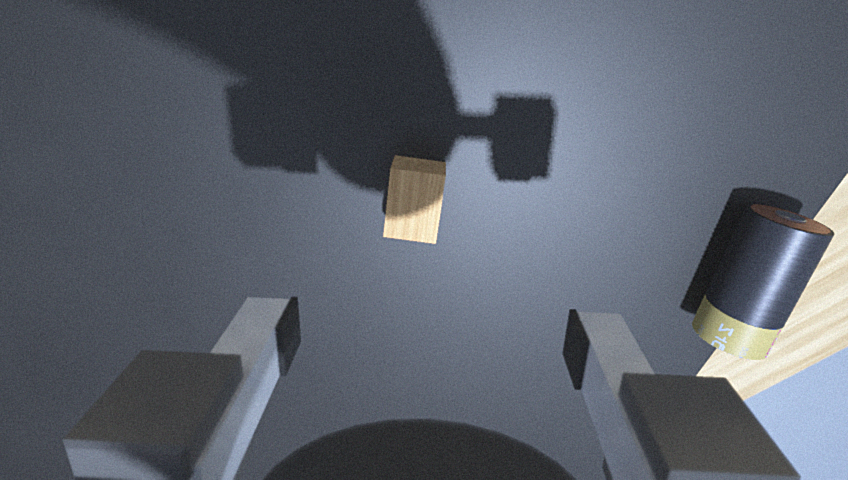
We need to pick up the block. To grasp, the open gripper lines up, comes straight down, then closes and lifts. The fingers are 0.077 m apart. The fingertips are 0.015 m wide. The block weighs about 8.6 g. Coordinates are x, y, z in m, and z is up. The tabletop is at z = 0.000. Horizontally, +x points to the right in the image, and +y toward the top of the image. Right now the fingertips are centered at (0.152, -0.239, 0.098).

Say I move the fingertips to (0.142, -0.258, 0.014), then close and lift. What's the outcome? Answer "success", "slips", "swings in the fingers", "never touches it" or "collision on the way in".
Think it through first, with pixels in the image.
Open fingertips: (328, 253) and (499, 261)
Their height above the table: 0.014 m
Way in: clear.
Between the pads: nothing. They close 0.002 m to the side of it.
Answer: never touches it

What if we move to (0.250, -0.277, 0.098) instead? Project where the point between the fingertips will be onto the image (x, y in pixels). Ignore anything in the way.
(745, 434)

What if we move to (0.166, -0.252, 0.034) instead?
(469, 267)

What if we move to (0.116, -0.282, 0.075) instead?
(332, 388)

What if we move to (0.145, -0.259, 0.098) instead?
(408, 379)
